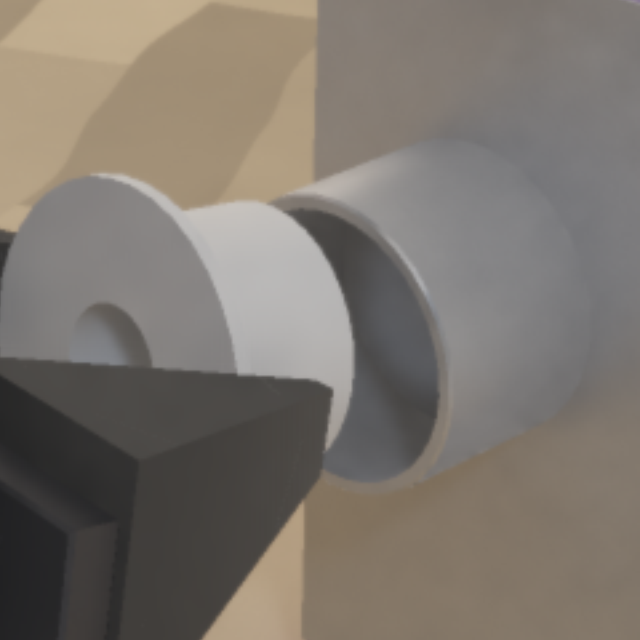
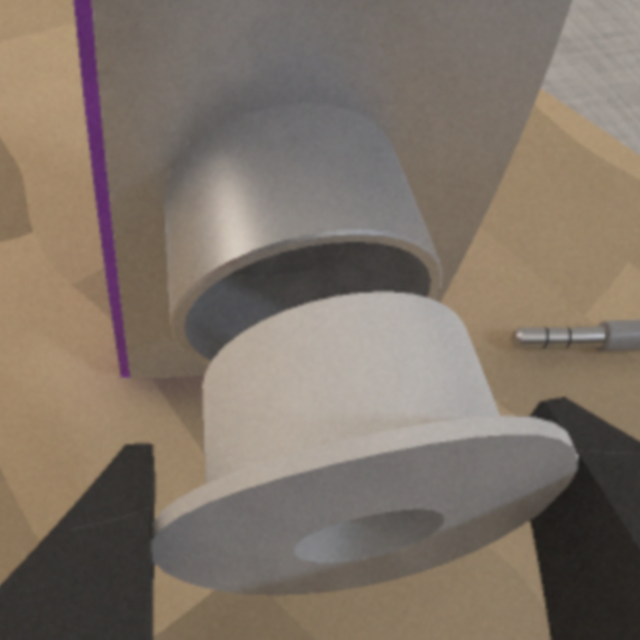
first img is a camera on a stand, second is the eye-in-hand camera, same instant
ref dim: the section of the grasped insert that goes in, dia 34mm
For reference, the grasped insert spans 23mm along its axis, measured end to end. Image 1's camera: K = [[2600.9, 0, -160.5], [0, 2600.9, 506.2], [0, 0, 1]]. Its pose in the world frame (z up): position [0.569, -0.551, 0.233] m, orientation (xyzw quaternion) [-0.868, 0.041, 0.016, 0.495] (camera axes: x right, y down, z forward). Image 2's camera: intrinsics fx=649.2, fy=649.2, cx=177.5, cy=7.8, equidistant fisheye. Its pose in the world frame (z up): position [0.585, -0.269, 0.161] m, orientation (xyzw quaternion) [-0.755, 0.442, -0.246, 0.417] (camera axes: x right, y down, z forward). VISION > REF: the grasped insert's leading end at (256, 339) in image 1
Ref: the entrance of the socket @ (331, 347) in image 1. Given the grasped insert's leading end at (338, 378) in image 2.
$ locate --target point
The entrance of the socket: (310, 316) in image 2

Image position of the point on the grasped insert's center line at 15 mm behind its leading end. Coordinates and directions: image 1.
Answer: (161, 359)
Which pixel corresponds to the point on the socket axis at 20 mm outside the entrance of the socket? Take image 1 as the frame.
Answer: (213, 398)
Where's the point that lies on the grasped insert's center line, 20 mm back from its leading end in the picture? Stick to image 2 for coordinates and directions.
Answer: (366, 518)
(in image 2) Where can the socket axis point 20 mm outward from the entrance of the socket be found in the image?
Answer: (336, 442)
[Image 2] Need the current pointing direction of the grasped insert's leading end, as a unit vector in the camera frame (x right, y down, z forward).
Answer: [0.00, -0.40, 0.92]
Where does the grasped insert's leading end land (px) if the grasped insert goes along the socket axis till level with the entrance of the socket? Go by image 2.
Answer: (319, 295)
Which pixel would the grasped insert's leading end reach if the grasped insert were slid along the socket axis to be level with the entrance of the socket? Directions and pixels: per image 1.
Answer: (335, 306)
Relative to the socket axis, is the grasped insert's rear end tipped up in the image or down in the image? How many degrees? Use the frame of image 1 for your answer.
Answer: up, 8.6 degrees
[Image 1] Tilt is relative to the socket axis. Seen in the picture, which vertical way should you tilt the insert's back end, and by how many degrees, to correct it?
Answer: Down, 8.6°
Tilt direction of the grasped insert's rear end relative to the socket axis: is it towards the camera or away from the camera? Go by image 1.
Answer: towards
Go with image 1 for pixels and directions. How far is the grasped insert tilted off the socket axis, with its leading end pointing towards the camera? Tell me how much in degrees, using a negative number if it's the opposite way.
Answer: -2.5
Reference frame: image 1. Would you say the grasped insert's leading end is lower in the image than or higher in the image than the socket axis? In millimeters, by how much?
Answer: higher, 4.6 mm
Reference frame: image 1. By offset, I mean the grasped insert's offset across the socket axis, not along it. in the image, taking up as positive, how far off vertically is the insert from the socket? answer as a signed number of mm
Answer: +4.6 mm
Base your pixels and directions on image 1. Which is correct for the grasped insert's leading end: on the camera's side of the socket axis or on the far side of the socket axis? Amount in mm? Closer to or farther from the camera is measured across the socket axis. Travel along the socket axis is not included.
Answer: camera's side, 3.7 mm
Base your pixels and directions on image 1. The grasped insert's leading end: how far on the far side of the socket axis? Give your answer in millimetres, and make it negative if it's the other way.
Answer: -3.7
